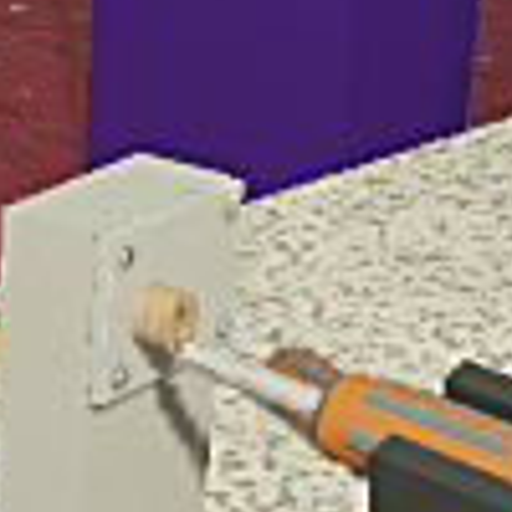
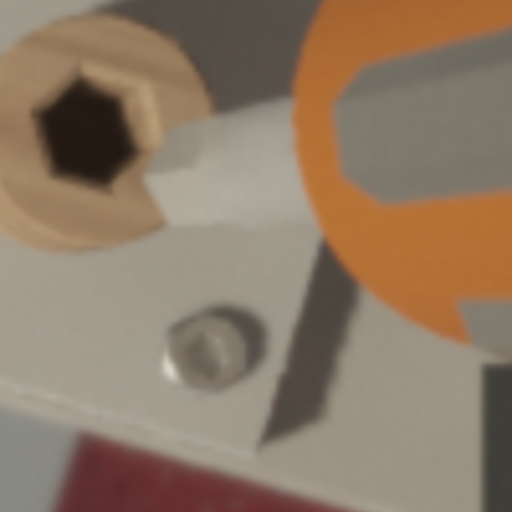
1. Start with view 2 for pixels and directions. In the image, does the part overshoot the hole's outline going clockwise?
No.
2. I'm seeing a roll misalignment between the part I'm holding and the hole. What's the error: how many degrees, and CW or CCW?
17° CCW
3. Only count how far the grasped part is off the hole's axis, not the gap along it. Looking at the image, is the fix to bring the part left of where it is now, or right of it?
The fix is to bring it left.
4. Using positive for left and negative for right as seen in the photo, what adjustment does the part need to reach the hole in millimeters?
+5.3 mm
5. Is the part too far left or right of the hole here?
right
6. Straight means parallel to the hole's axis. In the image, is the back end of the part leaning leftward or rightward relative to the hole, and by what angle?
Rightward, 5°
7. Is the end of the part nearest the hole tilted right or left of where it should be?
left
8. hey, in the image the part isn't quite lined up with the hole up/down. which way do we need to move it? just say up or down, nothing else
up
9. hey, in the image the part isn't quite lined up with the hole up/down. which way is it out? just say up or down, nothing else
down
